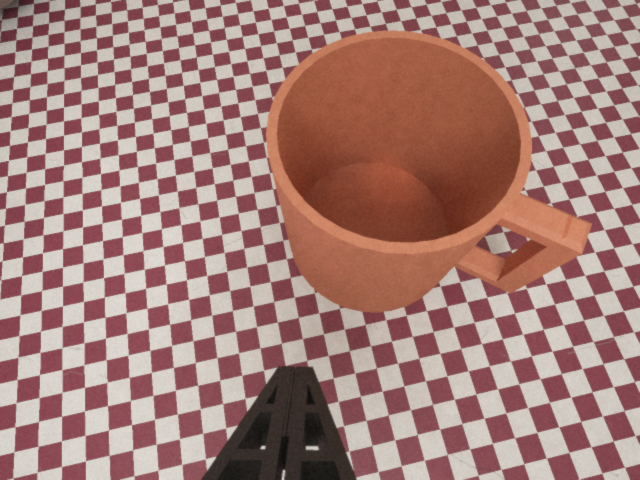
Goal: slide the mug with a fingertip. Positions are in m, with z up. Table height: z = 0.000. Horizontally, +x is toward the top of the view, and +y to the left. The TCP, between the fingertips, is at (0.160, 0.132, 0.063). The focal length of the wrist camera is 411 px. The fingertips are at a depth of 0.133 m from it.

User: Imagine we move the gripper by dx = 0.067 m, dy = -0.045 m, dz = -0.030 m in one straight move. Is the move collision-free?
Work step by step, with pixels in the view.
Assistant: Path of the gripper's tip: (295, 380) to (402, 225)
Height above the table: 0.063 m to 0.032 m
After 0.040 m, a finger hits the mug at (369, 283).
Answer: No.

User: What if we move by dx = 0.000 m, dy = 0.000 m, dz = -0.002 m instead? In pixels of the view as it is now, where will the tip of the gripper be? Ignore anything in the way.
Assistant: (296, 380)

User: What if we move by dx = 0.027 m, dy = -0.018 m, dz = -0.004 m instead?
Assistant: (349, 301)

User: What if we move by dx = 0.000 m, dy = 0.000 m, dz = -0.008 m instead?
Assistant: (297, 381)

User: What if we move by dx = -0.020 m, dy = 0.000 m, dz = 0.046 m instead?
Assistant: (277, 478)
